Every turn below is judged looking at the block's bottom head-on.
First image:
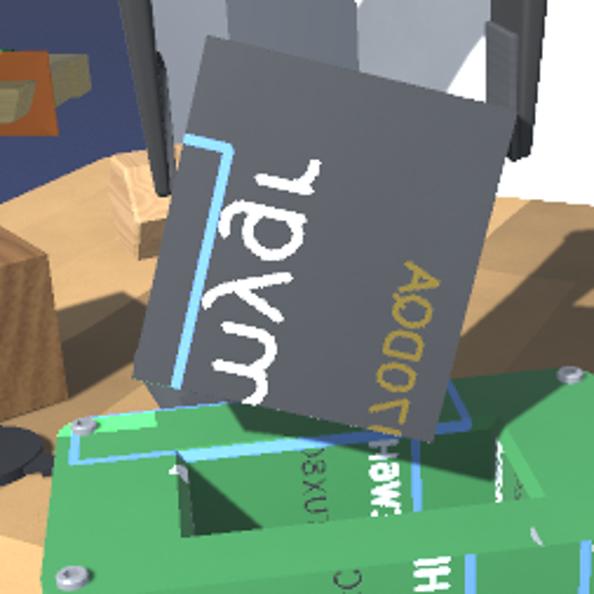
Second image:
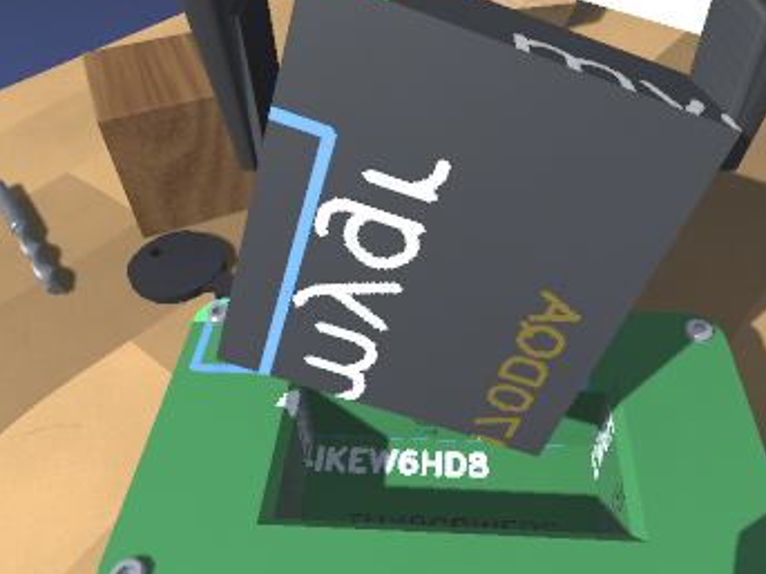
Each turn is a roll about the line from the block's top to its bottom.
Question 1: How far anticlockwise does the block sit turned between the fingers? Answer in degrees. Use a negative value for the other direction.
5
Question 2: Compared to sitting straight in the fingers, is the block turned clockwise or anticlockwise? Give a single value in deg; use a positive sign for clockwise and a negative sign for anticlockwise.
-5
